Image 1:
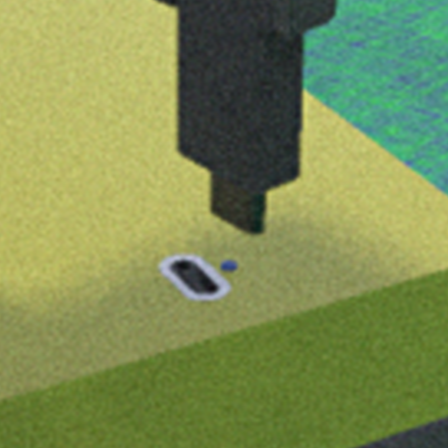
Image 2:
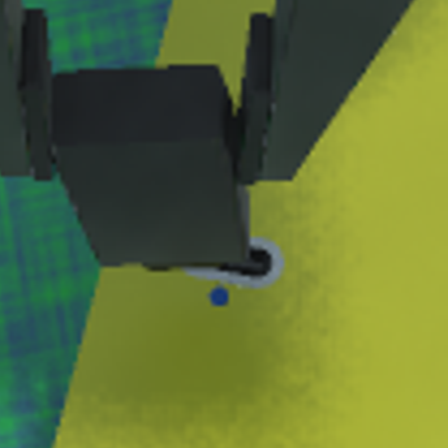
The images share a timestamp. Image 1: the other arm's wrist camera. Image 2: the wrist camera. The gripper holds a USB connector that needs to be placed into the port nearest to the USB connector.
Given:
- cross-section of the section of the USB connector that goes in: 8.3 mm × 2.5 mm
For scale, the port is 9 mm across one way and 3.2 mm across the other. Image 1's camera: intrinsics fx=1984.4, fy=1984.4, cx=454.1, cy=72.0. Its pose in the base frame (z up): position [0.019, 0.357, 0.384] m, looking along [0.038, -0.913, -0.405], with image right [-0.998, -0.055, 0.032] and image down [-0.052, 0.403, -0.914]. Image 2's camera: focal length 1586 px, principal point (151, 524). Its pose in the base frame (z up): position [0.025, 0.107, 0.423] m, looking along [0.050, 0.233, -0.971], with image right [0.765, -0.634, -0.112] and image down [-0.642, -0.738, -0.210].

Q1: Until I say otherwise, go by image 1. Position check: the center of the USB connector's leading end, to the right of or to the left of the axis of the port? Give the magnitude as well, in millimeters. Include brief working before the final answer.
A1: Leading end at (237, 222), port at (194, 277)
Gap along the axis ≈ 7.7 mm
Pushed straight in, it lands at (238, 281)
Its miss has a component of 43.9 px right
Scale that way ≈ 8.81 px/mm
Offset = 43.9 / 8.81 = 5.0 mm
Answer: Right, 5.0 mm
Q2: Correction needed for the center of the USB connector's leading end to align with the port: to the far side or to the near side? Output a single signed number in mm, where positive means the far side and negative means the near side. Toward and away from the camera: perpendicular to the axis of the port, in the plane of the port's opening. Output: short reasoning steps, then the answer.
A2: Image 1: leading end at (237, 222), port at (194, 277)
Image 2: leading end at (181, 258), port at (229, 257)
Let g be the gap along the axis, d the offset away from image 1's camera, and s the offset to the right in image 1
s ≈ 5.0 mm
In image 1 it looks 6.0 mm out along the axis: 0.87 g + 0.5 d - 0.01 s = 6.0
In image 2 it looks 0.7 mm out along the axis: 0.37 g - 0.7 d - 0.61 s = 0.7
Solving: g = 7.7 mm, d = -1.3 mm
Answer: 1.3
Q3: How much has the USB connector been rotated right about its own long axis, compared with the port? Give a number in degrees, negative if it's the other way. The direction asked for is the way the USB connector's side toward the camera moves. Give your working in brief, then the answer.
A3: Across its leading end, its midline runs from (228, 225) to (245, 218)
Matched to the port, that would run from (227, 224) to (247, 219)
So it's rolled about 13° right
Answer: 13
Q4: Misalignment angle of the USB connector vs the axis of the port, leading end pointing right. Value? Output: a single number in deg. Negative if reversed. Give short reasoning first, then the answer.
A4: Leading end at (237, 222)
20 mm back along its center line: (239, 59)
If it were straight, that would be at (235, 59)
The difference has a component of 4.1 px right
At about 9.26 px/mm, that's 4.1 / 9.26 = 0.4 mm
Its rear end leans asin(0.4 / 20) = 1° that way, so its leading end points left
Answer: -1
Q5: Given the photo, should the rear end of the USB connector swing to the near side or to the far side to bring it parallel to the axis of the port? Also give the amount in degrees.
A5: 0°
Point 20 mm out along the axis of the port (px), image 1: (190, 119)
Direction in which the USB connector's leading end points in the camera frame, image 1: [-0.05, 0.91, 0.40]
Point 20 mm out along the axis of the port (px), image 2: (215, 174)
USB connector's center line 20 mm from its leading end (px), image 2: (156, 175)
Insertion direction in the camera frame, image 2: [0.11, 0.21, 0.97]
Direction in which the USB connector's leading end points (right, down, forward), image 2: [0.13, 0.19, 0.97]
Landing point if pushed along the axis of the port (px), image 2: (188, 286)
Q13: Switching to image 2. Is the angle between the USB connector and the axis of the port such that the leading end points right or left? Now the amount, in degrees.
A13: Right, 1°
